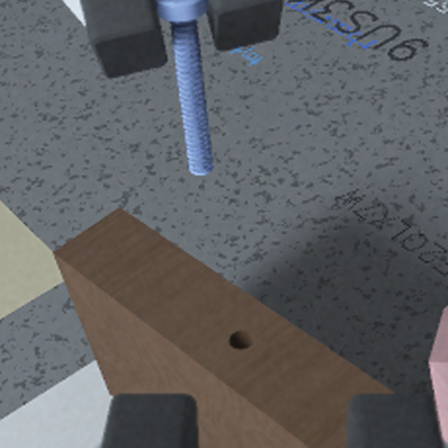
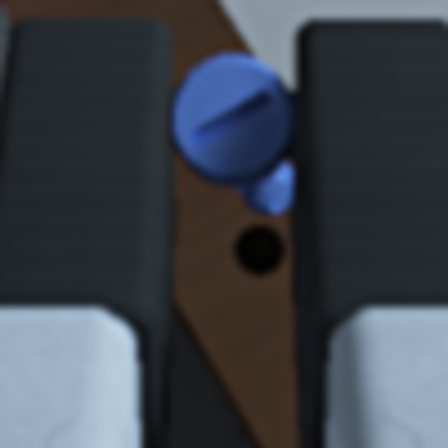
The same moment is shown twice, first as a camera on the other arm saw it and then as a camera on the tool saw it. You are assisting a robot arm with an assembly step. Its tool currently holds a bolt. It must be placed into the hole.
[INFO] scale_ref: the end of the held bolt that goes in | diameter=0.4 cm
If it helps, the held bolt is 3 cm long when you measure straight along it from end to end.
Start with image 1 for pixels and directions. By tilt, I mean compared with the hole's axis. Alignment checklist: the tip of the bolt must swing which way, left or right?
right
